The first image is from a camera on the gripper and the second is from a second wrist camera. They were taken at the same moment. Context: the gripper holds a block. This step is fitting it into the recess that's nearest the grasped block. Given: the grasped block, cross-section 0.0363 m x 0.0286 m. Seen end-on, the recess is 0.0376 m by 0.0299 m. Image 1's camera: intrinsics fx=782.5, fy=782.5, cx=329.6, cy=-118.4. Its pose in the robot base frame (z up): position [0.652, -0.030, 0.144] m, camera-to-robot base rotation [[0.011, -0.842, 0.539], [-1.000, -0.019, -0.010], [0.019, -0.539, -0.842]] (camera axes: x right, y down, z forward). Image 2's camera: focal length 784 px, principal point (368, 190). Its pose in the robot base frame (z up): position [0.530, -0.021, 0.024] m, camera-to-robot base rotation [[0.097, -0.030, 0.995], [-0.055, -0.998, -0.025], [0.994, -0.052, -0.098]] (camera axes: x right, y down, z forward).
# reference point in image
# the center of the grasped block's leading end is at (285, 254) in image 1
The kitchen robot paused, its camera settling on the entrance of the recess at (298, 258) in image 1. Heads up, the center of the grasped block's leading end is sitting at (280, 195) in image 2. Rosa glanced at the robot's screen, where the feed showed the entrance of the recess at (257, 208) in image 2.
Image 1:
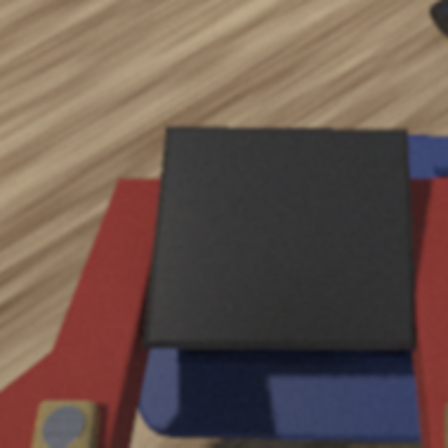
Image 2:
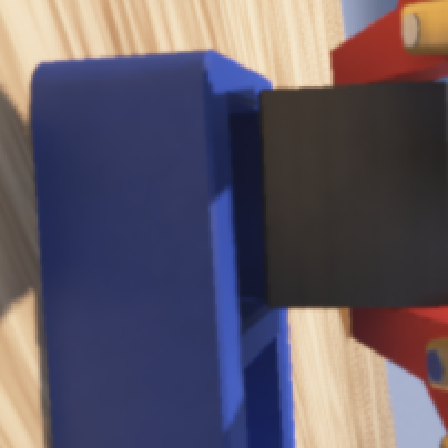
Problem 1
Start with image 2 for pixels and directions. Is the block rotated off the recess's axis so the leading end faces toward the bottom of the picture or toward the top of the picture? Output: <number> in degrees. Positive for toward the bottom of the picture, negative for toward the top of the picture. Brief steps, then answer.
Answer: Leading end at (280, 195)
20 mm back along its center line: (389, 192)
If it were straight, that would be at (389, 189)
The difference has a component of 2.7 px toward the bottom of the picture
At about 5.57 px/mm, that's 2.7 / 5.57 = 0.5 mm
Its back end leans asin(0.5 / 20) = 1° that way, so its leading end points toward the top of the picture
=> -1
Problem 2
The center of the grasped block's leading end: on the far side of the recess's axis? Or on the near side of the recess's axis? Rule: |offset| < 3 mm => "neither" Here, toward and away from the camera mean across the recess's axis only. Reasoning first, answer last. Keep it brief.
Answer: Leading end at (280, 195), recess at (257, 208)
Gap along the axis ≈ 4.4 mm
Pushed straight in, it lands at (256, 196)
Its miss has a component of 0.0 px to the near side
Scale that way ≈ 1.31 px/mm
Offset = 0.0 / 1.31 = 0.0 mm
=> neither
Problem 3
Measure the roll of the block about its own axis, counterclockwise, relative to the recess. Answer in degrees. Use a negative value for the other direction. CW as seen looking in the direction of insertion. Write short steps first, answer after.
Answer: Across its leading end, its midline runs from (277, 101) to (284, 289)
Matched to the recess, that would run from (277, 101) to (283, 289)
So it's rolled about 1° counterclockwise
=> 1
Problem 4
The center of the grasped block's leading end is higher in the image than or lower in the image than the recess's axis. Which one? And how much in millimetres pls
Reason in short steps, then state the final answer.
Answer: Leading end at (280, 195), recess at (257, 208)
Gap along the axis ≈ 4.4 mm
Pushed straight in, it lands at (256, 196)
Its miss has a component of 11.4 px toward the top of the picture
Scale that way ≈ 5.46 px/mm
Offset = 11.4 / 5.46 = 2.1 mm
=> higher, 2.1 mm
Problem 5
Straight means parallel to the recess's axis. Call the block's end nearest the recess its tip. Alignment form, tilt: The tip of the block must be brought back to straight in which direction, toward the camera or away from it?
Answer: The tip must be brought back 2° toward the camera.
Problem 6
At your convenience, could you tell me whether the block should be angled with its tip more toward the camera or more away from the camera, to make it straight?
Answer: Toward
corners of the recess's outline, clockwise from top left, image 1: (201, 169), (400, 172), (406, 357), (183, 354)
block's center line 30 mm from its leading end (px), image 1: (284, 231)
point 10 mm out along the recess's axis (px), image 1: (297, 250)
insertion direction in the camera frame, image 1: [-0.02, 0.54, 0.84]
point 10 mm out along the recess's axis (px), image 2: (311, 205)
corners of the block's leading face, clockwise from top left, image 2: (257, 95), (293, 105), (299, 278), (265, 302)
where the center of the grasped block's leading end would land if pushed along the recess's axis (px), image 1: (286, 257)
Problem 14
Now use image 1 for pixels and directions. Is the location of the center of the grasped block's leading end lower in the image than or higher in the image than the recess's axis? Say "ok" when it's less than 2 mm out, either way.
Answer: ok
